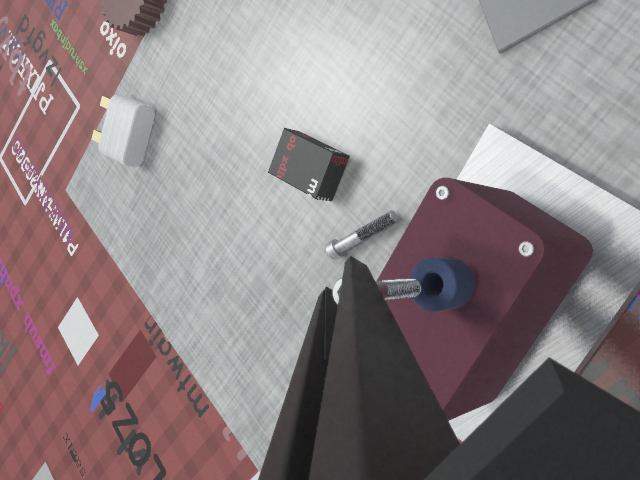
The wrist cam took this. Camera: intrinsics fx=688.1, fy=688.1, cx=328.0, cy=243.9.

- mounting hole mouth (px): (432, 284)
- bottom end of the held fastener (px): (413, 288)
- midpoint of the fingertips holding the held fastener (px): (342, 278)
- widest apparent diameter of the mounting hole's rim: 24 px
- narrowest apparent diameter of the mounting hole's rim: 21 px
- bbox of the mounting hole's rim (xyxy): [421, 272, 442, 296]
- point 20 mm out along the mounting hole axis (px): (400, 286)
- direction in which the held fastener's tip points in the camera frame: [0.59, 0.02, 0.81]
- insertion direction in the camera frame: [0.59, 0.02, 0.81]
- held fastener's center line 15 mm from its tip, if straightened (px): (389, 289)
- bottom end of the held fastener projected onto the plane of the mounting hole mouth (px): (415, 287)
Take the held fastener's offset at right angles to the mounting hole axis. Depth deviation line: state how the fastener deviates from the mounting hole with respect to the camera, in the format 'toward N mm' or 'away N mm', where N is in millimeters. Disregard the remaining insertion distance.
away 6.0 mm
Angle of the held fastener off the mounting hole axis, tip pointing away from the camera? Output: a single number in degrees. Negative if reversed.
0
